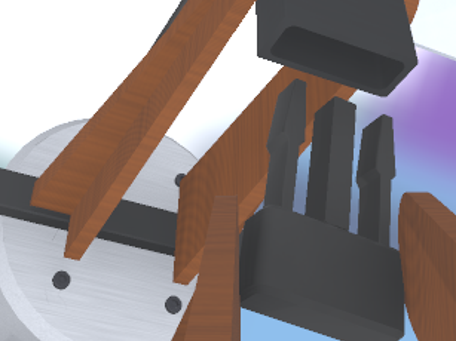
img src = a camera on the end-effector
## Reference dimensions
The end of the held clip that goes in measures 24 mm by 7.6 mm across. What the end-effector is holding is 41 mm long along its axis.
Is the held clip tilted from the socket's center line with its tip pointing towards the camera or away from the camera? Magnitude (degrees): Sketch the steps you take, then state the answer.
If it were straight, the held clip would be seen about 52° from end-on
It's seen about 57° from end-on
Its tail end leans 57 - 52 = 5° away from the camera, so its tip points towards the camera
Answer: Towards, 5°

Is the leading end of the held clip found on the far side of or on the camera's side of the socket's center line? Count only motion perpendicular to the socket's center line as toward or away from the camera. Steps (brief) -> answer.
Tip at [335, 106], socket at [338, 59]
Gap along the axis ≈ 1.7 mm
Pushed straight in, it lands at [334, 100]
Its miss has a component of 40.4 px away from the camera
Scale that way ≈ 3.4 px/mm
Offset = 40.4 / 3.4 = 11.9 mm
Answer: Far side

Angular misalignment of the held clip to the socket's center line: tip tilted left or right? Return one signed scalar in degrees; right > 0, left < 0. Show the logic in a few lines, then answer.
Tip at [335, 106]
30 mm back along its center line: [323, 256]
If it were straight, that would be at [352, 249]
The difference has a component of 29.8 px left
At about 5.97 px/mm, that's 29.8 / 5.97 = 5.0 mm
Its tail end leans asin(5.0 / 30) = 10° that way, so its tip points right
Answer: 10

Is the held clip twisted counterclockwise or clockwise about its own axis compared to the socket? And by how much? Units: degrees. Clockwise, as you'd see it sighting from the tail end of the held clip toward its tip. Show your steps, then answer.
Across its tip, its midline runs from [286, 87] to [382, 126]
Matched to the socket, that would run from [286, 87] to [382, 125]
So it's rolled about 1° clockwise
Answer: Clockwise, 1°

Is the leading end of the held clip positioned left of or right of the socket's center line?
Left

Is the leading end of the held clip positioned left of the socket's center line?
Yes

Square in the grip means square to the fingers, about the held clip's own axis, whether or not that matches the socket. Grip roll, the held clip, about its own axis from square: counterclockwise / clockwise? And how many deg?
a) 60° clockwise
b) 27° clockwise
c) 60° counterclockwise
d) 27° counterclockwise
b
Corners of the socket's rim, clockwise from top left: [289, 23], [408, 64], [382, 91], [266, 53]
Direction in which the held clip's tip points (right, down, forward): [0.16, -0.74, 0.66]
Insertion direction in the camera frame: [0.01, -0.67, 0.74]
